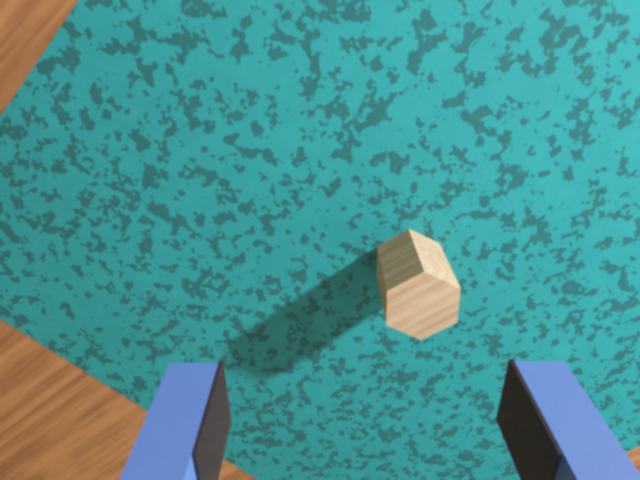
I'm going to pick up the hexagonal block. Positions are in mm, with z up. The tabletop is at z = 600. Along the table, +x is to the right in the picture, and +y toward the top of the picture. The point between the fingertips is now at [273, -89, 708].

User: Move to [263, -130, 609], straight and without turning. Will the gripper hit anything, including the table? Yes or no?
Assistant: Yes

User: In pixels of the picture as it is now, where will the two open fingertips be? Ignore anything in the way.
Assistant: [252, 305] and [401, 304]

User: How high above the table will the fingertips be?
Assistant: 9 mm

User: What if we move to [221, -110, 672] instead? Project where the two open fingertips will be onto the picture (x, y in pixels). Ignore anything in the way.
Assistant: [111, 358] and [316, 357]

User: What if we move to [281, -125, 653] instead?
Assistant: [279, 356] and [460, 355]

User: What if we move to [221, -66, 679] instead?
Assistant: [72, 266] and [314, 264]

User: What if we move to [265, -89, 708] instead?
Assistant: [198, 390] and [471, 389]

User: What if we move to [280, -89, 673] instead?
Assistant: [266, 315] and [486, 313]

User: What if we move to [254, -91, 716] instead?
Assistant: [150, 417] and [436, 416]

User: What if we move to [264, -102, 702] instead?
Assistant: [205, 407] and [455, 406]
